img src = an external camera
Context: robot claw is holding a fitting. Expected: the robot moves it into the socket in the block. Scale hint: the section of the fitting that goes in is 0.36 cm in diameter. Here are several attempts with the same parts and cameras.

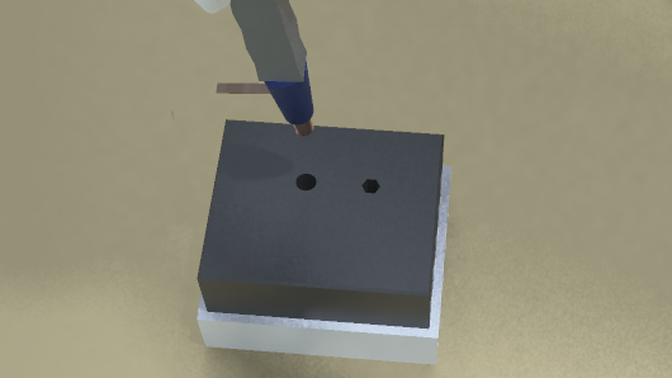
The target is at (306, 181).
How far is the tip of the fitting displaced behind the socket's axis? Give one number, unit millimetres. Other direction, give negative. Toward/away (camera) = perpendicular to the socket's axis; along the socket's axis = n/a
1.0

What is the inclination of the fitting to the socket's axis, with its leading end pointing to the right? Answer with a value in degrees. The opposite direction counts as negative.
6.5

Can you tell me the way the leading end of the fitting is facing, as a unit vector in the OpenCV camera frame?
[0.12, 0.37, 0.92]

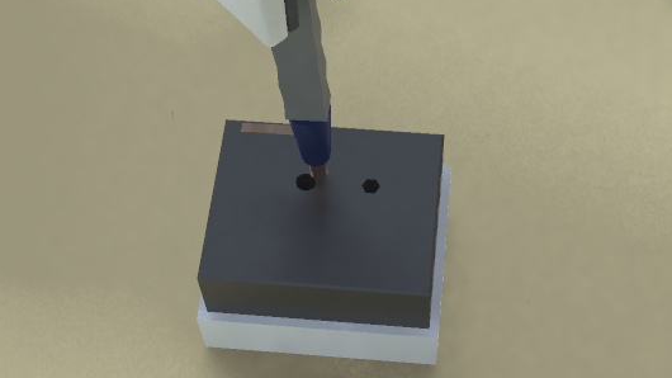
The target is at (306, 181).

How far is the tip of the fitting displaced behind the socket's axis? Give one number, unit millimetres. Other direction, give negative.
0.8

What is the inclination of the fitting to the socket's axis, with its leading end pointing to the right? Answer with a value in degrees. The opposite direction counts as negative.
2.0

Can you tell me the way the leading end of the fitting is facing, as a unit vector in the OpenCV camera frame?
[0.05, 0.46, 0.88]

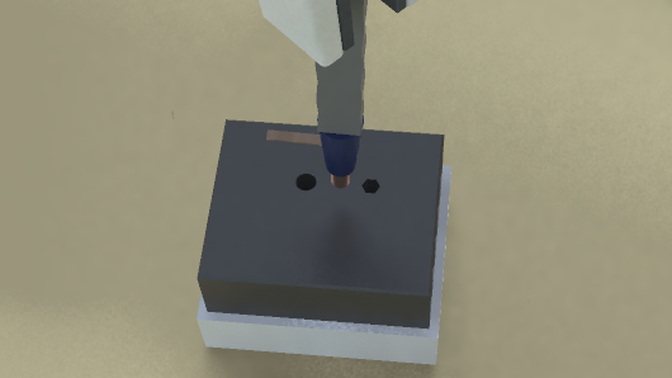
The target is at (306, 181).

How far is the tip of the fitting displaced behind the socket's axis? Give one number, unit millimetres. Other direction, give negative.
-5.4

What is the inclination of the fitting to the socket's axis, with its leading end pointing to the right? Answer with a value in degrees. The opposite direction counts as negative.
-2.3

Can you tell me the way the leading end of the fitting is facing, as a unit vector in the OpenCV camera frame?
[-0.03, 0.42, 0.91]

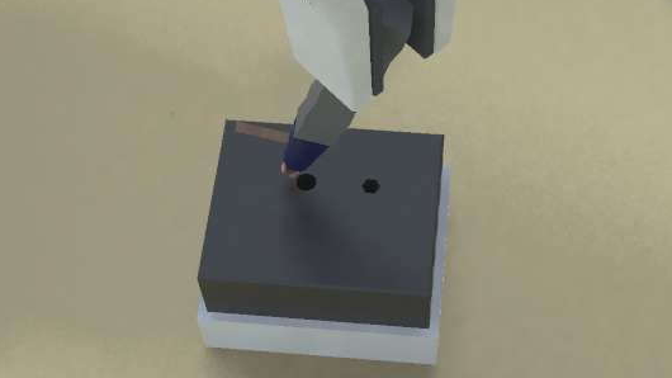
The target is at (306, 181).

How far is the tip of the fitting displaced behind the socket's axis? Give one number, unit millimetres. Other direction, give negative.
1.3

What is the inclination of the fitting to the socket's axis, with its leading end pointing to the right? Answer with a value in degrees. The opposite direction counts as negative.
-15.9

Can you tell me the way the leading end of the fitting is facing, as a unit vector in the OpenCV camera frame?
[-0.29, 0.26, 0.92]
